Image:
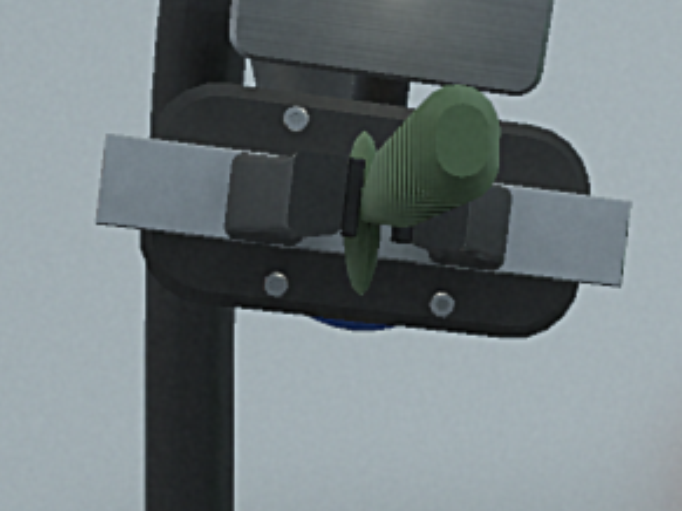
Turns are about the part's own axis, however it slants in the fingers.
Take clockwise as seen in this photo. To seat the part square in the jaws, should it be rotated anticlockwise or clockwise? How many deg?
clockwise, 5.8°

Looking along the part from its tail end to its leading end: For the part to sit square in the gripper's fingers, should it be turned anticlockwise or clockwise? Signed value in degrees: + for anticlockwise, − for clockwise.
+5.8

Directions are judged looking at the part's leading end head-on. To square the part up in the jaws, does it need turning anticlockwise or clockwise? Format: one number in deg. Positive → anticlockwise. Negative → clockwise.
-5.8
